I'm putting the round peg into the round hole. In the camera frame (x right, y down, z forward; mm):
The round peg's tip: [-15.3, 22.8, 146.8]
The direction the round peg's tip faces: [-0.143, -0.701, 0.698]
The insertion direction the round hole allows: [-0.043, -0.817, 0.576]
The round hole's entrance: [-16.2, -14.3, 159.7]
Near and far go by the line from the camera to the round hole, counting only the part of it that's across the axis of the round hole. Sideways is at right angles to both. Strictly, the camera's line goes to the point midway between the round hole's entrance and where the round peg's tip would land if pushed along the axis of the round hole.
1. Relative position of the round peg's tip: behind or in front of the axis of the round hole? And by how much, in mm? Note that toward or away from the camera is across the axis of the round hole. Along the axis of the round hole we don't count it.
10.8 mm behind

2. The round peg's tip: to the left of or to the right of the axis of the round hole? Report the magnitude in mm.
0.3 mm right

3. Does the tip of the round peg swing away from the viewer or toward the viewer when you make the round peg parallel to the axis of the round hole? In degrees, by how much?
10° toward

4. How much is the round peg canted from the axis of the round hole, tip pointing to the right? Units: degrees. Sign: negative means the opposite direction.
-5
